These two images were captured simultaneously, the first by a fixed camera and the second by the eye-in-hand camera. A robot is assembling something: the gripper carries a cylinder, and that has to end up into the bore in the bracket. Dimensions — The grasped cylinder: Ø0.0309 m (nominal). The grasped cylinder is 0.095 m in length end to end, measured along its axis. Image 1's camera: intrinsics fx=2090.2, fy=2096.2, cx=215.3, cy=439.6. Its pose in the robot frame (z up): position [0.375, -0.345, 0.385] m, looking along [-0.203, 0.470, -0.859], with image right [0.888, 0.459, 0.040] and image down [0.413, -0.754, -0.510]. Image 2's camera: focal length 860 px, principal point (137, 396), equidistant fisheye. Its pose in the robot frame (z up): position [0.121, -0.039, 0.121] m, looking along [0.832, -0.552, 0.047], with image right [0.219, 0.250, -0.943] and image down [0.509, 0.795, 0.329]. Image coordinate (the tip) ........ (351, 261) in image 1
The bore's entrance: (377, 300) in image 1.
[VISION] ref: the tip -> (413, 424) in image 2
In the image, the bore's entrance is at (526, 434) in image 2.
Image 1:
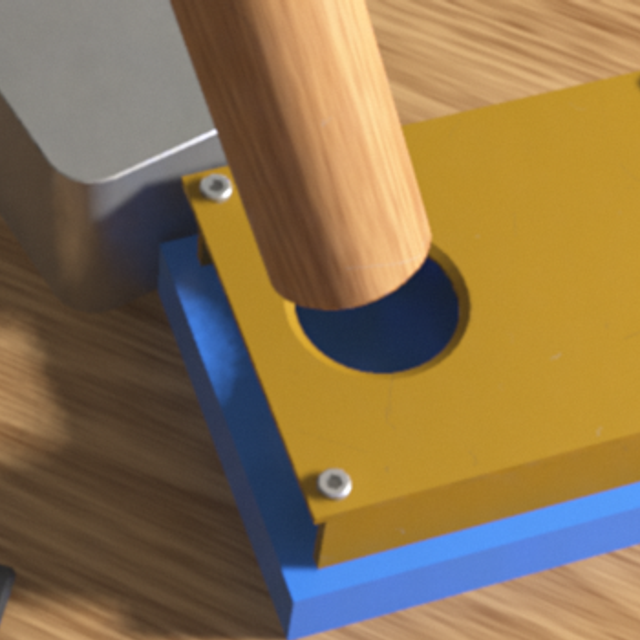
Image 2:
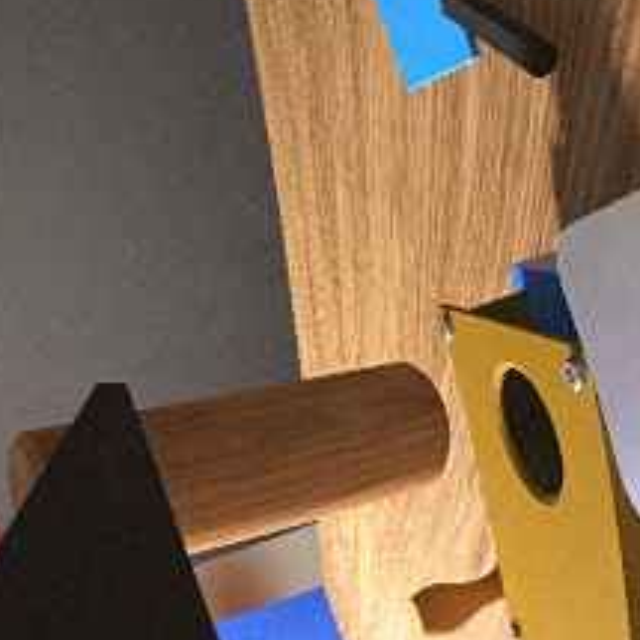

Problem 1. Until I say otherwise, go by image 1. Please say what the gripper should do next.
Swing the cylinder's rear end 22° to the right and 13° nearer to the camera, pivoting on its tip. Move the cylinder 6.2 mm to the right and 10.6 mm further from the camera. Then guide it straight in.
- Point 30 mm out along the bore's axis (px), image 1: (394, 208)
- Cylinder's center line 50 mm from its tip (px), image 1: (278, 35)
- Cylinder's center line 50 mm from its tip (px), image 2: (232, 467)
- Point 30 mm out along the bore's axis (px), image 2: (416, 477)
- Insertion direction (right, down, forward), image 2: [0.94, -0.33, -0.05]
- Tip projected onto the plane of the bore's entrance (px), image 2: (506, 389)
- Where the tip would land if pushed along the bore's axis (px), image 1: (338, 338)
